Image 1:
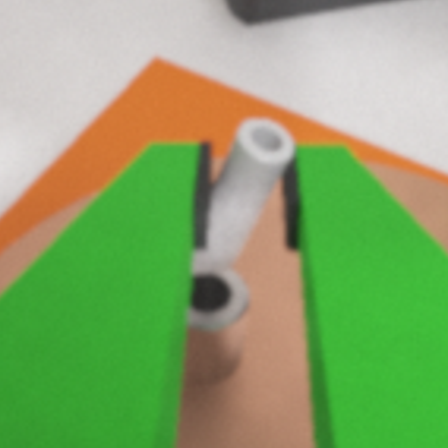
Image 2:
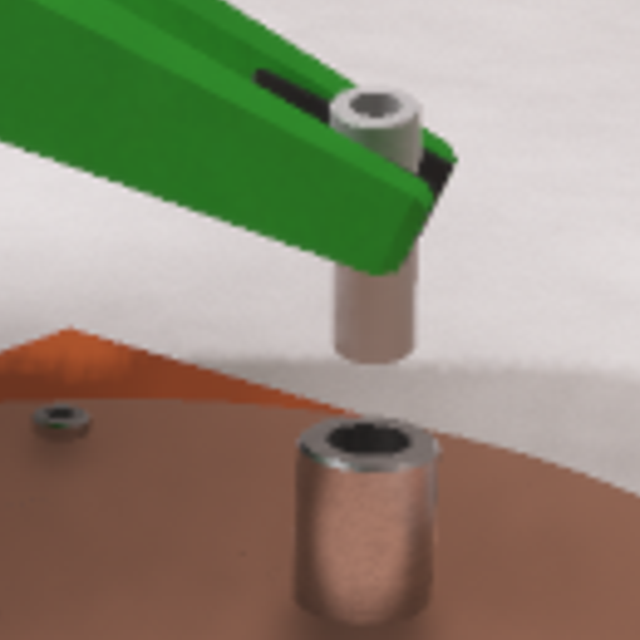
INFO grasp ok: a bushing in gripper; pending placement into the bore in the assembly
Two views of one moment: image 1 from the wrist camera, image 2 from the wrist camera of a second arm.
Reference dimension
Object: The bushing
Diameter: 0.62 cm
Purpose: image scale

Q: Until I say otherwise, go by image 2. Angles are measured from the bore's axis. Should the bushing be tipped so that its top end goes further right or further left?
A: right
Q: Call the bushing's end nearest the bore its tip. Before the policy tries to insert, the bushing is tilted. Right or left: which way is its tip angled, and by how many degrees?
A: Right, 2 degrees
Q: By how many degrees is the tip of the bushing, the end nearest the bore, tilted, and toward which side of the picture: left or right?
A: 2° to the right
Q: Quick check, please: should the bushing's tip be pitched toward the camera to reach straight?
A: Yes
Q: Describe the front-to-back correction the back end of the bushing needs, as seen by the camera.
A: Leaning away from the camera
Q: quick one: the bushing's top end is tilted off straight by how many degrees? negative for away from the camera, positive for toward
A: +14°
